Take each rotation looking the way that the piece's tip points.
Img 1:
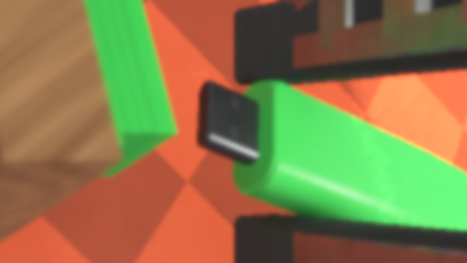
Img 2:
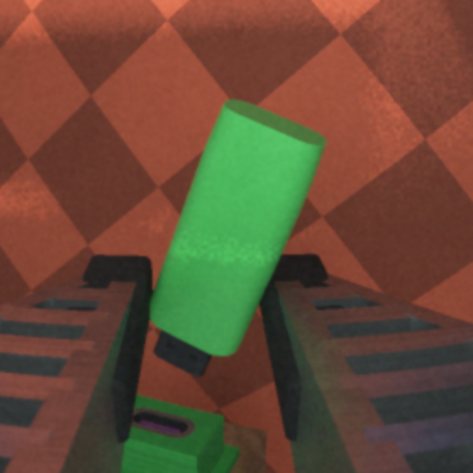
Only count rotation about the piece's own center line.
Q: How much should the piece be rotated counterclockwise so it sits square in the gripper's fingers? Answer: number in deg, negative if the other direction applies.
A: +22

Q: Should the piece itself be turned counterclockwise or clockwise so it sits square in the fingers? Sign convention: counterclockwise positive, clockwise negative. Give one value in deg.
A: +22
